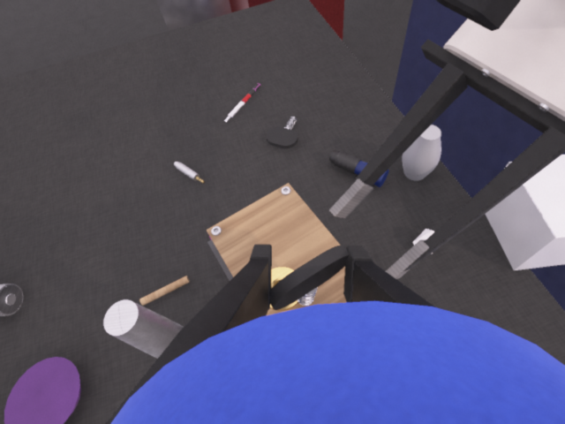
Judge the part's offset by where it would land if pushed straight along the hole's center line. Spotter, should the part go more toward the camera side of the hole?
No
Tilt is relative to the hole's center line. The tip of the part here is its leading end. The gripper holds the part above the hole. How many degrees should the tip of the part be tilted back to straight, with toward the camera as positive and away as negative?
+5.3°
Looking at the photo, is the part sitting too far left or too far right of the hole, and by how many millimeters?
Too far right, 12.2 mm
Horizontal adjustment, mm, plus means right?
-12.2 mm
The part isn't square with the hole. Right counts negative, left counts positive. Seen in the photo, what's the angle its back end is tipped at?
-5.0°
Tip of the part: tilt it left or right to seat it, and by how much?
Right by 5.0°
